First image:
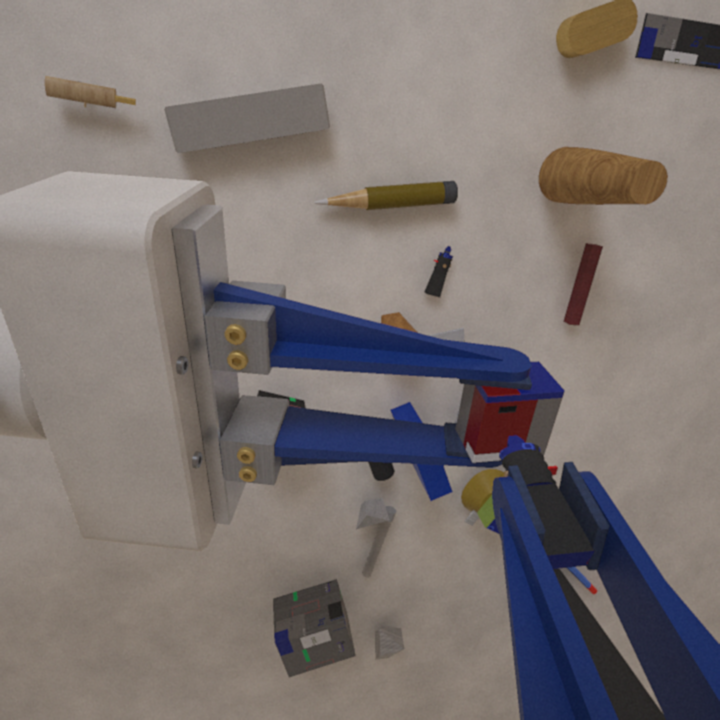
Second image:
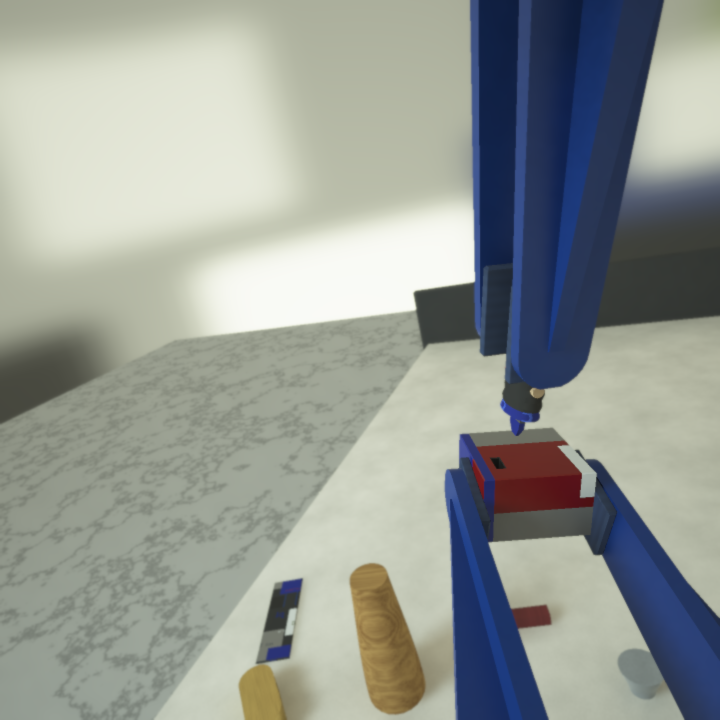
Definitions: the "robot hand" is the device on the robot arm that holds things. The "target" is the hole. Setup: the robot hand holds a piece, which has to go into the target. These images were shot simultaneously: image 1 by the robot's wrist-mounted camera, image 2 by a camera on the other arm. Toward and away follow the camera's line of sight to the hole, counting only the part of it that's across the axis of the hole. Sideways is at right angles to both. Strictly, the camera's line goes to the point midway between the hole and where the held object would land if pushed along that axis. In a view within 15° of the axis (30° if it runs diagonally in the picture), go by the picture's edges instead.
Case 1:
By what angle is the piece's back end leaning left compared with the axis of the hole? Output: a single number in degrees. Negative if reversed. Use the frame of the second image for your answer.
-7
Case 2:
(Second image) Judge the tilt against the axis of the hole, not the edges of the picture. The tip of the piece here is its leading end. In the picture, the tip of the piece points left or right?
left
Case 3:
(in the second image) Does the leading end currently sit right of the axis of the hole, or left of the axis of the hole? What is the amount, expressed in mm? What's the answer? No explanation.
Right, 3 mm
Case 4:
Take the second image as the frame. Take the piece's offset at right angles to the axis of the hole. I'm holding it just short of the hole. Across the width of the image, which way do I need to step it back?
To the left.
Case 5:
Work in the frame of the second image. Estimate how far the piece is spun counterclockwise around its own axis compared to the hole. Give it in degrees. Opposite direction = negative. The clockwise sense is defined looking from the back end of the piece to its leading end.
7
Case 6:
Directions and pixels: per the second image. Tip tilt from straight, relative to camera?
3° away from the camera.
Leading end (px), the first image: x=512, y=436
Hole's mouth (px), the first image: x=507, y=409
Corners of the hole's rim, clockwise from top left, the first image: x=500, y=407, x=516, y=406, x=515, y=411, x=498, y=412
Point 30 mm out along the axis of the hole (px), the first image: x=560, y=487
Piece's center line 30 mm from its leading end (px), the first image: x=554, y=534
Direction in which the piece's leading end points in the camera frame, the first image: [-0.08, -0.62, 0.78]
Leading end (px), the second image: x=514, y=433
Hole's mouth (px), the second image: x=498, y=463
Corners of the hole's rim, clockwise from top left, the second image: x=490, y=458, x=498, y=457, x=505, y=468, x=497, y=468
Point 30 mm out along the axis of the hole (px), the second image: x=502, y=336
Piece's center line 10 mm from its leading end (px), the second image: x=523, y=393
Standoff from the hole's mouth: 8 mm
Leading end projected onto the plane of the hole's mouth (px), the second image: x=513, y=464
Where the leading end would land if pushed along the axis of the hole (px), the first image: x=501, y=418
